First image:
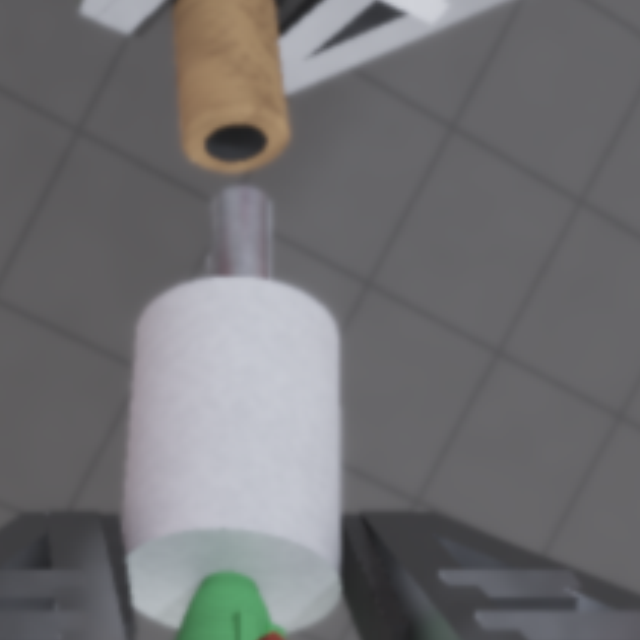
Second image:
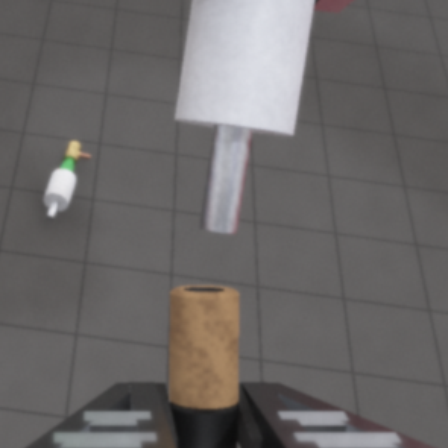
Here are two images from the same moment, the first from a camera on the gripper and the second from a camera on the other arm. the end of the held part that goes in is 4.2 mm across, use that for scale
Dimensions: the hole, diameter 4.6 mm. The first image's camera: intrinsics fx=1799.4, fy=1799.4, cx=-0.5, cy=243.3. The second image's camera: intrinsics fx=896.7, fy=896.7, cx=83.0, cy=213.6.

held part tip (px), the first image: [241, 205]
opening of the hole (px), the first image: [235, 143]
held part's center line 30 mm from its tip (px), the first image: [228, 593]
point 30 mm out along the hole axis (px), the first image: [271, 525]
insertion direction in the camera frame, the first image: [0.00, -0.83, 0.56]
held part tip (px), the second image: [217, 230]
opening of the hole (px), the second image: [204, 289]
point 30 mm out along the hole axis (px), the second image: [206, 20]
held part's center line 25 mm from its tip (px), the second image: [252, 3]
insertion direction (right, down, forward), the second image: [0.00, 1.00, 0.06]
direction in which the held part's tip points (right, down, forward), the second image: [-0.14, 0.99, 0.07]
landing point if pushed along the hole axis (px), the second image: [217, 291]
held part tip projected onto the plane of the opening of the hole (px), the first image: [233, 127]
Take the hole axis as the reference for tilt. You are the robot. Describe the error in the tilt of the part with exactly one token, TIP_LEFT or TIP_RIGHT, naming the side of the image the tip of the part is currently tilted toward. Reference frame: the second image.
TIP_LEFT
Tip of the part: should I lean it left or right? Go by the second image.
Right.
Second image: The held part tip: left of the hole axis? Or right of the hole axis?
right
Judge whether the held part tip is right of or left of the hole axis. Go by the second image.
right
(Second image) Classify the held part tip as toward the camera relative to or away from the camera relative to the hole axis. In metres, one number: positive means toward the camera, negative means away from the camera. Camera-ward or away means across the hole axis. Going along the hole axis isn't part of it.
+0.001
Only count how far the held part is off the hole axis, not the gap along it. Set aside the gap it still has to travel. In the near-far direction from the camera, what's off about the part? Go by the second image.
It's too near the camera.
